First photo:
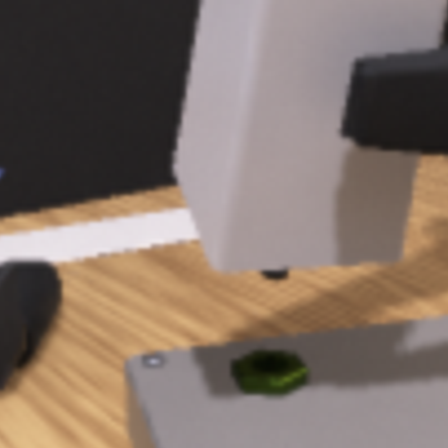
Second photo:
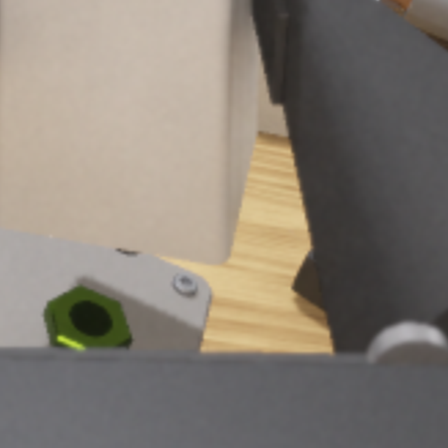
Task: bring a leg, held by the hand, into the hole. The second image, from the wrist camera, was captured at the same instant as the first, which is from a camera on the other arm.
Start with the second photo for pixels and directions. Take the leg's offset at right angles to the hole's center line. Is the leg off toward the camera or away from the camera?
toward the camera
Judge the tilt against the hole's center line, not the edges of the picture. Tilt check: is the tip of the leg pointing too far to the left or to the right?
right
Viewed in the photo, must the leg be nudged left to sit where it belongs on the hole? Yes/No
Yes
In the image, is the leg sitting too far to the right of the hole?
Yes
